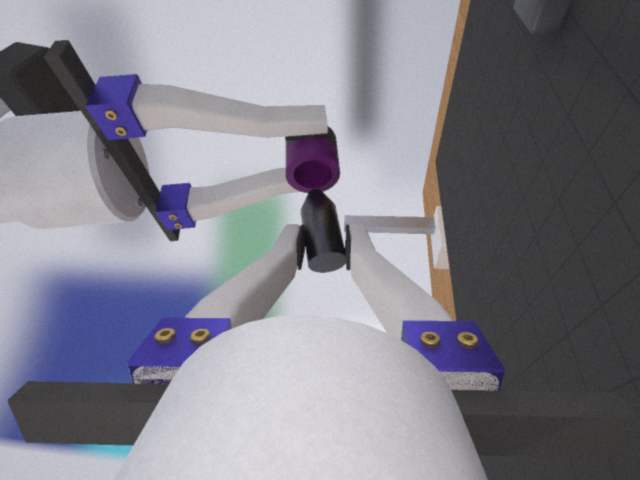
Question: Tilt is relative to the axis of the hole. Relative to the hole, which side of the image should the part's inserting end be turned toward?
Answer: Right
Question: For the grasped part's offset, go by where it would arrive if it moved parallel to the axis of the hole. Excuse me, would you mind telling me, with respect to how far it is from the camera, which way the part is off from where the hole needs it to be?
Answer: Too far from the camera
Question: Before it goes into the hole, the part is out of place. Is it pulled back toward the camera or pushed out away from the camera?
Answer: Pushed out
